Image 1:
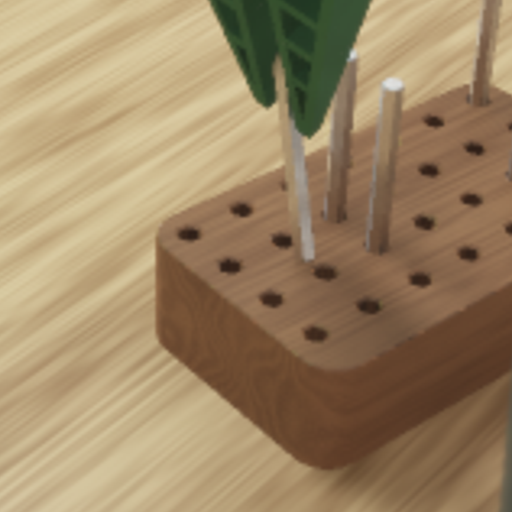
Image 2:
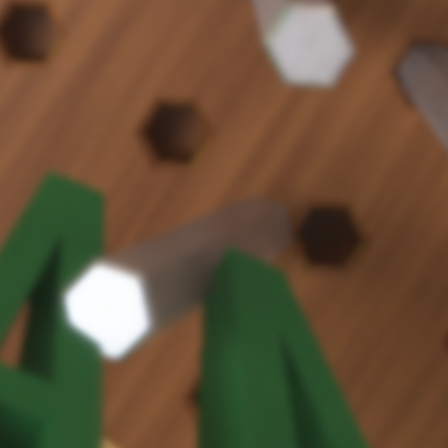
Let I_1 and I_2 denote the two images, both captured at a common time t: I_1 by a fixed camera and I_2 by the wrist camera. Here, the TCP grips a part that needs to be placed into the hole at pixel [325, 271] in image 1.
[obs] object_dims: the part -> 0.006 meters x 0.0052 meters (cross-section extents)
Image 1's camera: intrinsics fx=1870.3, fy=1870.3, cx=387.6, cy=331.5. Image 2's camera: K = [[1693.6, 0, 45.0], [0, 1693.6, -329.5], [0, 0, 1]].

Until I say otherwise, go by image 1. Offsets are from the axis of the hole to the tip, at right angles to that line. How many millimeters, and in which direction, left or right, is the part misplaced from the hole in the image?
5.7 mm, left
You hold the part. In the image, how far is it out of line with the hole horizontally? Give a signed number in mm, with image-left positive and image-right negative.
+5.7 mm
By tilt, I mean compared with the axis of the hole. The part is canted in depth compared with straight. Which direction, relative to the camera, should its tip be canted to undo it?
Away from the camera
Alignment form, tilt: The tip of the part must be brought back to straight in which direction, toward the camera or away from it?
The tip must be brought back 10° away from the camera.
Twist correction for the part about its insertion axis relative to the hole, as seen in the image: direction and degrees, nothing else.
counterclockwise 12°
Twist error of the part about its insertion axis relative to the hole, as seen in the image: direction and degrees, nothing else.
clockwise 12°
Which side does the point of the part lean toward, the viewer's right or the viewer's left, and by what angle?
The viewer's right, 9°
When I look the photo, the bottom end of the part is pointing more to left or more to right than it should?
right
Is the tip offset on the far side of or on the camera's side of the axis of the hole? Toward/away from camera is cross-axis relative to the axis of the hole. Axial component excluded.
far side
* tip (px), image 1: (304, 257)
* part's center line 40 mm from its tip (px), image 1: (289, 116)
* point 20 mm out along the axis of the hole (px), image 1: (330, 210)
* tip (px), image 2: (262, 226)
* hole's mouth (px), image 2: (328, 238)
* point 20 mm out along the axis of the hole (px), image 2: (345, 298)
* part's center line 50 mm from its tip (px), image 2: (137, 295)
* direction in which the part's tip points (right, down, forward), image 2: [0.28, 0.22, 0.93]
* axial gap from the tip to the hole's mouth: 1.9 mm
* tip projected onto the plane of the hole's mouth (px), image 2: (262, 221)
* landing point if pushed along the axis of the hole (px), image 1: (304, 263)
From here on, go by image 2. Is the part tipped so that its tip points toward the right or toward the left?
Its tip points toward the right.
